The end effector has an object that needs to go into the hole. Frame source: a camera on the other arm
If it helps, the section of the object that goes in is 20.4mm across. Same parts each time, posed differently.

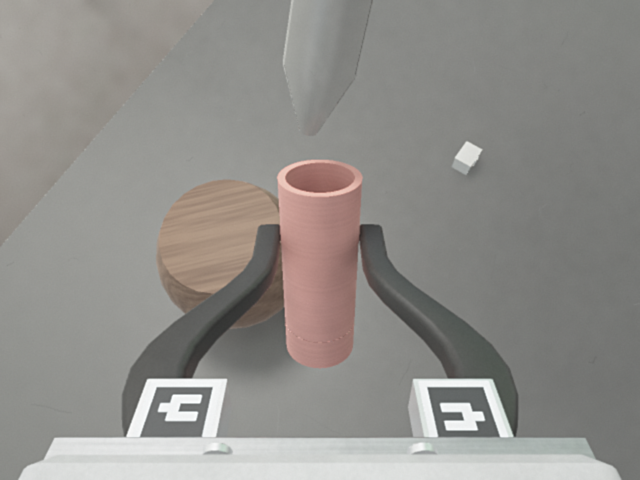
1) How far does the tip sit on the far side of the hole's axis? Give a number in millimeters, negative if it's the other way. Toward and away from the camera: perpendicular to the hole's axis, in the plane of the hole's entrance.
2.7

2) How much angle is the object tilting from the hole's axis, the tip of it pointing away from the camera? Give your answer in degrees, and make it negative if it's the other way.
1

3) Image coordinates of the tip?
(307, 132)

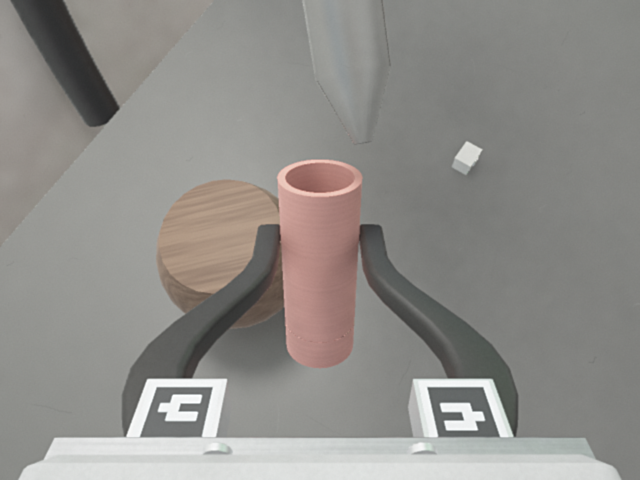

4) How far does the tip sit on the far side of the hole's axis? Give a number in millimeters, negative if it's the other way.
-7.5

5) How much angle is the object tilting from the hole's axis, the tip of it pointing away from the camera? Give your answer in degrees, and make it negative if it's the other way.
-19

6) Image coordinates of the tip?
(363, 142)

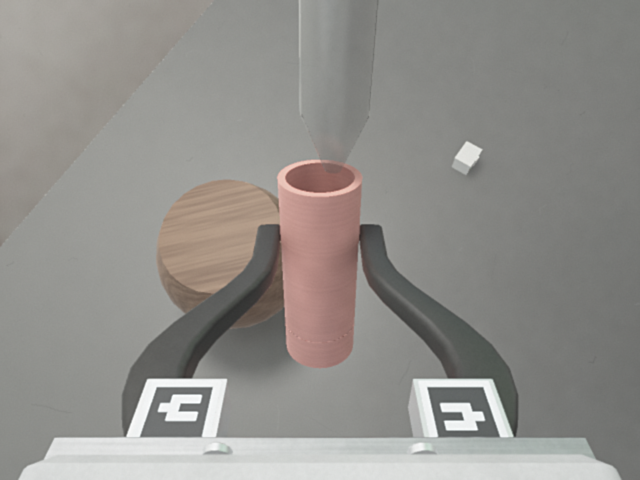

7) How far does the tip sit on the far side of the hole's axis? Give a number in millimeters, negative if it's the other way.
4.6

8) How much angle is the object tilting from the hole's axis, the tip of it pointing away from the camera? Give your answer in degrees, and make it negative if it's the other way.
2

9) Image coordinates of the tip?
(332, 169)

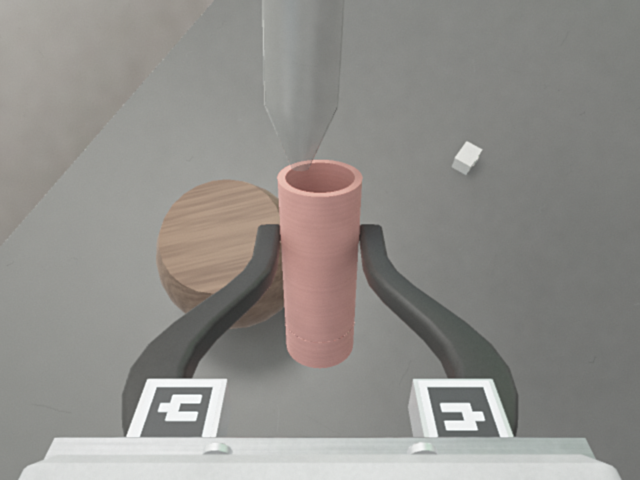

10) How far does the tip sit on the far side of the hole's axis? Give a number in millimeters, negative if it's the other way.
-4.0

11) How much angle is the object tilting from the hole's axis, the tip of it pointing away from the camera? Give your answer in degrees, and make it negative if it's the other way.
-4

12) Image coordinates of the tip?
(300, 168)
